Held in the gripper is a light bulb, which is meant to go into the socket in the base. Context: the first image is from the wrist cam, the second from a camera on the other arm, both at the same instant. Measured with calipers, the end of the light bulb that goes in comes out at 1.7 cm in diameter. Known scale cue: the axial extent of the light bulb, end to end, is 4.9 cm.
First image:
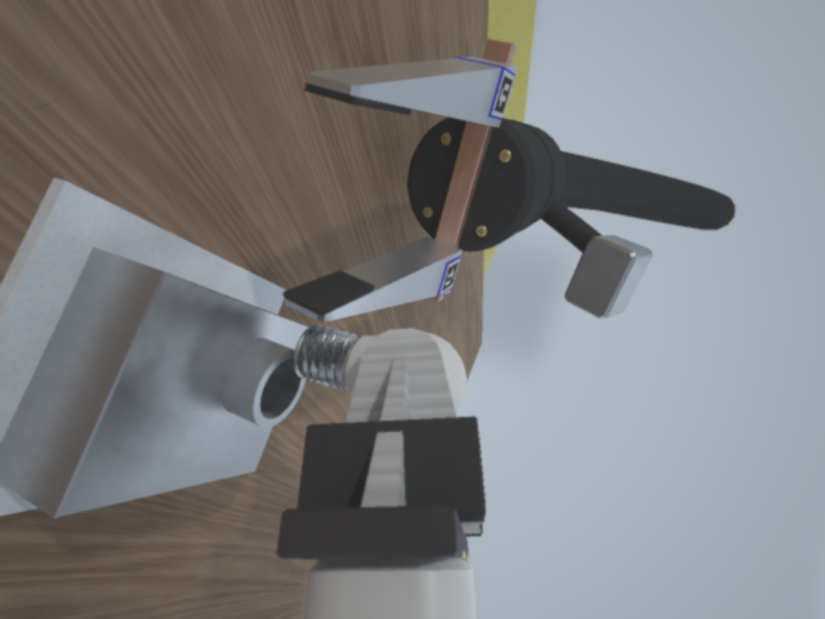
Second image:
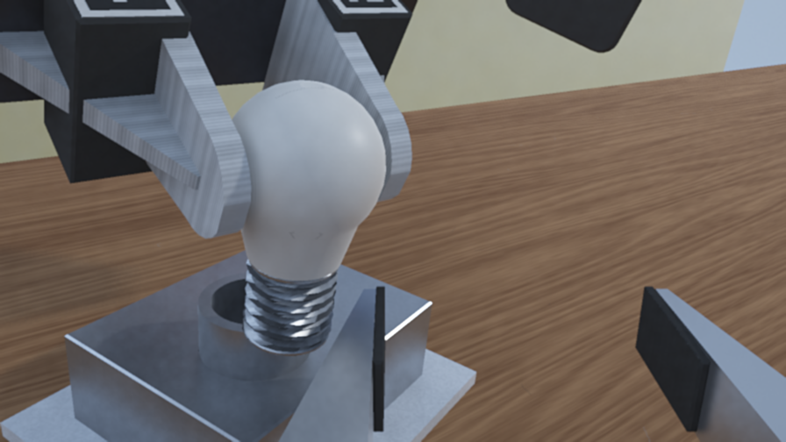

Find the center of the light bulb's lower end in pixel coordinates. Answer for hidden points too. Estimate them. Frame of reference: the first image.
(308, 350)
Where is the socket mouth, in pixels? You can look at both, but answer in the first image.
(282, 388)
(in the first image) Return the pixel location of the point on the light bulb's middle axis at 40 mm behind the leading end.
(433, 385)
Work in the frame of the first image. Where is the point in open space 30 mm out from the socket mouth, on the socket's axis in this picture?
(373, 427)
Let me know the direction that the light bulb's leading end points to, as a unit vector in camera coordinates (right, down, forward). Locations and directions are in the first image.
[-0.93, -0.21, 0.29]
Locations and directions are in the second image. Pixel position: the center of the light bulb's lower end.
(286, 330)
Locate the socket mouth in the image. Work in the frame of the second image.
(256, 300)
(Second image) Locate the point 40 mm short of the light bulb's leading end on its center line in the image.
(307, 135)
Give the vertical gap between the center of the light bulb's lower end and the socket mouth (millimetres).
0.7 mm
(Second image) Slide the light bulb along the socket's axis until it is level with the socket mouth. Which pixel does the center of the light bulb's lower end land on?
(286, 333)
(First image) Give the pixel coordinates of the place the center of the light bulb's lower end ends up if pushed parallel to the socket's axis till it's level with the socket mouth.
(306, 349)
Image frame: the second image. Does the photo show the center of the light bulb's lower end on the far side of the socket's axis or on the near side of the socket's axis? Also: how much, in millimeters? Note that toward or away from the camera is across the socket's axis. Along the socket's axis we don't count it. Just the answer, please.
near side, 11.9 mm
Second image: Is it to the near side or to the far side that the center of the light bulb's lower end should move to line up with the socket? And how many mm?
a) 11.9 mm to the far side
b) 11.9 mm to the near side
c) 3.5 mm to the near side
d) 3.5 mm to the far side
a
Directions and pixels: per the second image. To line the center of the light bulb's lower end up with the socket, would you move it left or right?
left
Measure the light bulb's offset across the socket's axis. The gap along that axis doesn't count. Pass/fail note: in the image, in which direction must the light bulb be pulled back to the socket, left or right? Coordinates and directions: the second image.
Left
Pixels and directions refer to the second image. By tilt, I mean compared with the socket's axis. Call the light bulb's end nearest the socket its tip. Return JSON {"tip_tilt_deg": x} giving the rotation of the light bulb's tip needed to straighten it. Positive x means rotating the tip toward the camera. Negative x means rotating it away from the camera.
{"tip_tilt_deg": 3}
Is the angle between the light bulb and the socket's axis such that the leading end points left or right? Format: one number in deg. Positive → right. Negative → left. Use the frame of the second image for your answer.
-3
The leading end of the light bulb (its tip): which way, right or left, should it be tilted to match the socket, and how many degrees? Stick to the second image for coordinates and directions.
Right, 3°
